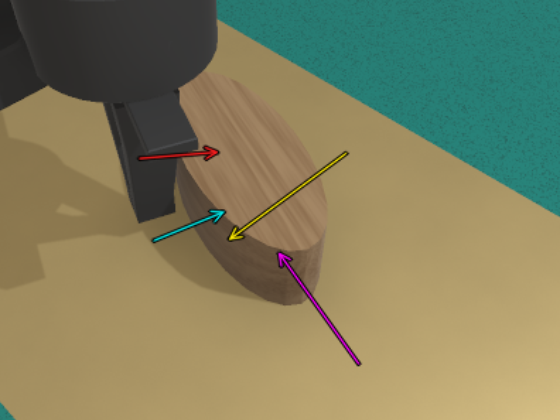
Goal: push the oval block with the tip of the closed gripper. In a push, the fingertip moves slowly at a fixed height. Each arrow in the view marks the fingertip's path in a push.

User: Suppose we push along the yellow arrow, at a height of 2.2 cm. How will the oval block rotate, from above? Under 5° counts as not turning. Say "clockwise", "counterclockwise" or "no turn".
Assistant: clockwise
